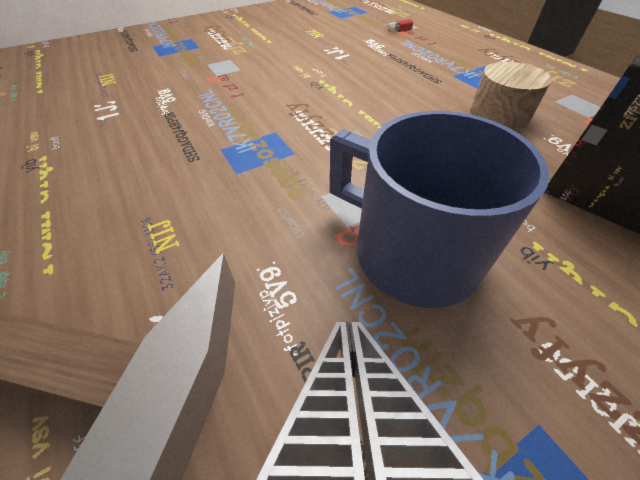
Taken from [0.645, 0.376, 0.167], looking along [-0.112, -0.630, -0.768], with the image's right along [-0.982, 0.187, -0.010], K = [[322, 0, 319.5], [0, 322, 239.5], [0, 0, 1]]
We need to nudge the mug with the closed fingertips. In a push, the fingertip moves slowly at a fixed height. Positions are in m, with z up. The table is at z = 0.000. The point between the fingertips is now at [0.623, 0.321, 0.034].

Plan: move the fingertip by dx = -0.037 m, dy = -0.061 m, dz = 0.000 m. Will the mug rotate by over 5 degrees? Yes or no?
Yes

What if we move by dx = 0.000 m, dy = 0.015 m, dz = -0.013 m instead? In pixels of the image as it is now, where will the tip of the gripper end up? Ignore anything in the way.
[355, 380]

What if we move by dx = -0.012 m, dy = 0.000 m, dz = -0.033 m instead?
[366, 356]

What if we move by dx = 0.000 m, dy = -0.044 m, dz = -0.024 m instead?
[327, 280]
